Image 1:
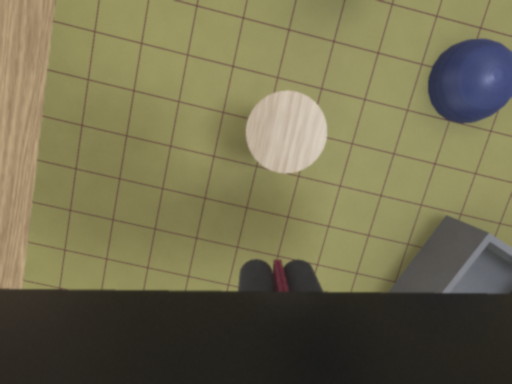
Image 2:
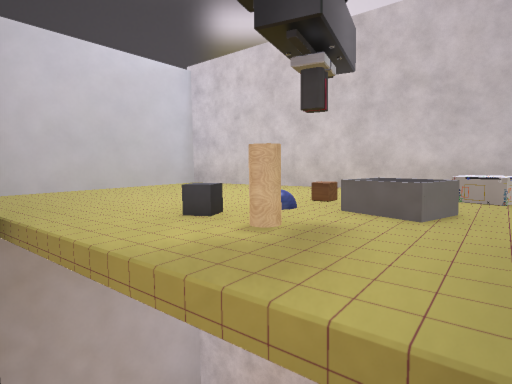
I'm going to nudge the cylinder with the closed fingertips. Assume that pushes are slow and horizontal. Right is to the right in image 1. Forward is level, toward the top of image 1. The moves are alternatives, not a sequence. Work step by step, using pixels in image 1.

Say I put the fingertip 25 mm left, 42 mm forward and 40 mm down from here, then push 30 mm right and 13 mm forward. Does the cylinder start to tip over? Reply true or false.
Center of mass: [278, 133]
Path: [216, 162] to [280, 135]
The push is 75 mm up, and the edge of the base is 17 mm past the center of mass.
Tipping takes table friction over about 0.2, and most tables have more.
Answer: true

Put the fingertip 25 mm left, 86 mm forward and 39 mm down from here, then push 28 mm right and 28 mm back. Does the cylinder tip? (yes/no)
Center of mass: [278, 133]
Path: [213, 60] to [277, 125]
The push is 76 mm up, and the edge of the base is 17 mm past the center of mass.
Tipping takes table friction over about 0.2, and most tables have more.
Answer: yes
